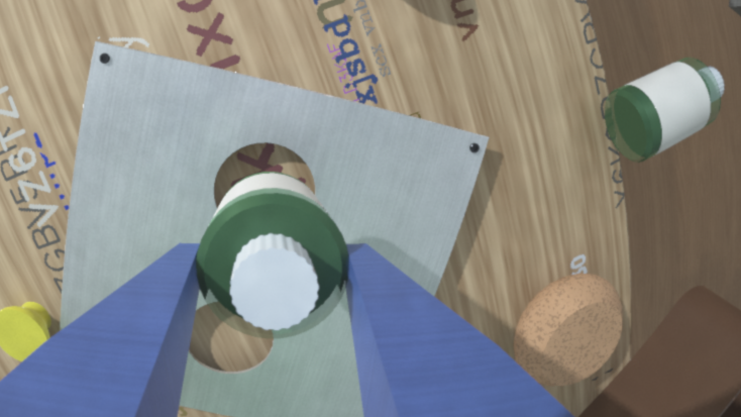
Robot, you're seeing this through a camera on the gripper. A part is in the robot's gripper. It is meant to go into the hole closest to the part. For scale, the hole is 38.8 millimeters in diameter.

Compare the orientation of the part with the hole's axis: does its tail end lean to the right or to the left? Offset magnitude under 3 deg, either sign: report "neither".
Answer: neither
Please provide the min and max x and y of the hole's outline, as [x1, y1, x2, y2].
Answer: [213, 142, 315, 239]
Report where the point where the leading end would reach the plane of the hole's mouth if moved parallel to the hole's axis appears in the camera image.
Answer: (270, 194)
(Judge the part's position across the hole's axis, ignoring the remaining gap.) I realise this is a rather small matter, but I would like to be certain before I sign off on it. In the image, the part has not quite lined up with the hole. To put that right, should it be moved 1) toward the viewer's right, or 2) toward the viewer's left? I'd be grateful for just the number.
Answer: 2
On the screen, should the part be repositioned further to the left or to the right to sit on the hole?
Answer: It should be repositioned further to the left.
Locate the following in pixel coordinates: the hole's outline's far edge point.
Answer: (263, 239)
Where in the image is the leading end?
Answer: (270, 223)
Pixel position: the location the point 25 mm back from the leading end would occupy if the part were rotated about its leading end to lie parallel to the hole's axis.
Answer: (269, 255)
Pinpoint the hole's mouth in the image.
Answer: (264, 192)
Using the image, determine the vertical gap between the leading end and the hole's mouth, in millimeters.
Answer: 31.4 mm
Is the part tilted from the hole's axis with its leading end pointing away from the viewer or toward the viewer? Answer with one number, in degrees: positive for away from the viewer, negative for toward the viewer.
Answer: 9
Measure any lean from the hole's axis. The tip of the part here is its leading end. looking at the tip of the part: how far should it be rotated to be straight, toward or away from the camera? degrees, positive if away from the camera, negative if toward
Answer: -9°
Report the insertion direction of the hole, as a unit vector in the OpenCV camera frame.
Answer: [-0.02, -0.19, 0.98]
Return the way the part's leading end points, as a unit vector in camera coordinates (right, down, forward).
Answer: [-0.03, -0.03, 1.00]
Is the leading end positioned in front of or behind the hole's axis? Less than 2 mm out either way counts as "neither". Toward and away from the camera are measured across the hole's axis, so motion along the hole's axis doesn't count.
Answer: neither
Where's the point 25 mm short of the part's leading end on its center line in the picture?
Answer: (271, 241)
